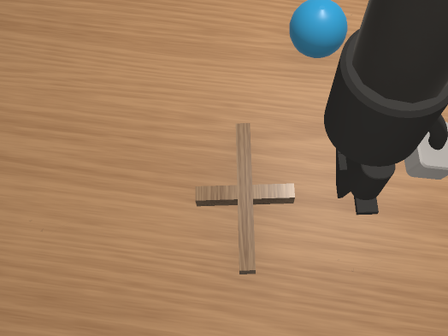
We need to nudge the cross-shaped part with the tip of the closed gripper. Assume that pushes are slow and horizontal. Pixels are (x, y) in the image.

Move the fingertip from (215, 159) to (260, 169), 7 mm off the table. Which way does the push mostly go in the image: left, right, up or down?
right

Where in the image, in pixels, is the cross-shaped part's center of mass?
(245, 194)

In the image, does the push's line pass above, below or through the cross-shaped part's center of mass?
Above it

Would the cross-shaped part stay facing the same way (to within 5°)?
No
